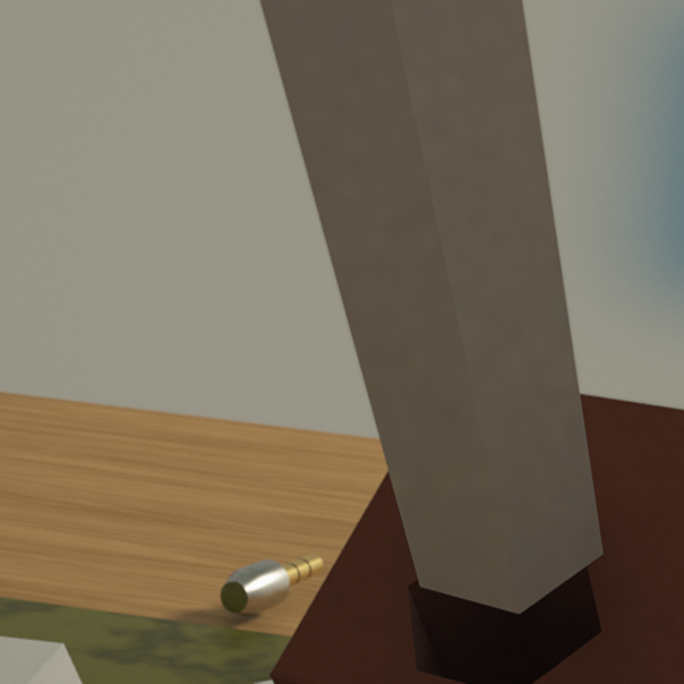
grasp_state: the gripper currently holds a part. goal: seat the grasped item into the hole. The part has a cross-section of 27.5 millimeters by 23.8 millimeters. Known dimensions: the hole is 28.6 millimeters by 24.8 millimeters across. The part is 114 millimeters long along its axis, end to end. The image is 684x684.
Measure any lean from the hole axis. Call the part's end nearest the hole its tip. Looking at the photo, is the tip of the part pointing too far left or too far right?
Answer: It's pointing too far left.
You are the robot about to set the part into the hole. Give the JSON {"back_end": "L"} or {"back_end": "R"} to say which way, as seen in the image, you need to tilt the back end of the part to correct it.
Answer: {"back_end": "L"}
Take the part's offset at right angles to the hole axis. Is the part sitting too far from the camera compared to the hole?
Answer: Yes
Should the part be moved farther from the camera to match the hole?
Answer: No
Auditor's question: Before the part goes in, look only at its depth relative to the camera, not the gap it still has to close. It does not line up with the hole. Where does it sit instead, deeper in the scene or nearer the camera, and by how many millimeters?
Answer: Deeper in the scene, 3.7 mm
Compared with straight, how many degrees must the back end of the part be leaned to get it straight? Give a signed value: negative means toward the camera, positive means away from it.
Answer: +3°
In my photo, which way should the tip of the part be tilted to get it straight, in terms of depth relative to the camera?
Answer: Toward the camera
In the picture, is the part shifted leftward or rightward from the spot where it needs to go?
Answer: It's shifted rightward.
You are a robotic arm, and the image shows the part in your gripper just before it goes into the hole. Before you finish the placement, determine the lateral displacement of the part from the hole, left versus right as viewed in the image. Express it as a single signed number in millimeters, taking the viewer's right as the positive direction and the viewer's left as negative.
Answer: +3.4 mm
